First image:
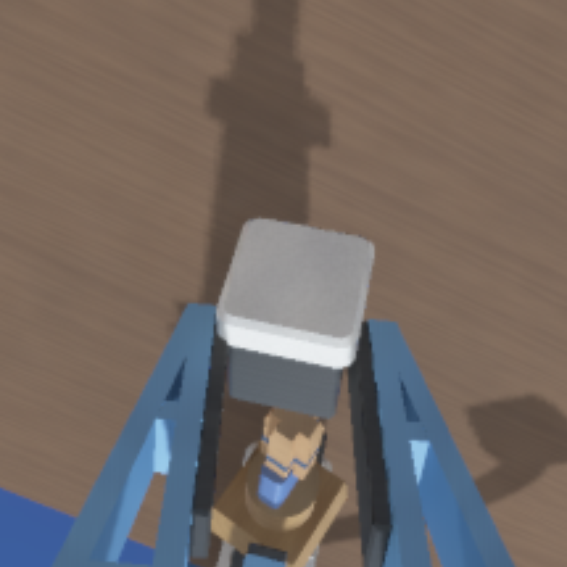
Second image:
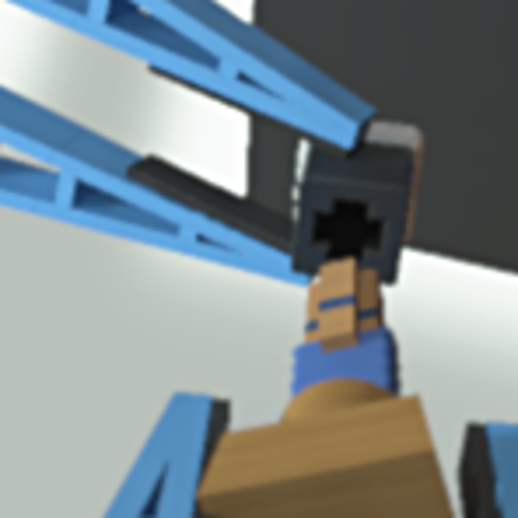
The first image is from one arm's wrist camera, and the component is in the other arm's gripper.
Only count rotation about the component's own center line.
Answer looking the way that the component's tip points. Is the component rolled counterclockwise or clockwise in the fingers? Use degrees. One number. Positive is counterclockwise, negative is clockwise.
21
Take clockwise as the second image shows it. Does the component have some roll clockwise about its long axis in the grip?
no
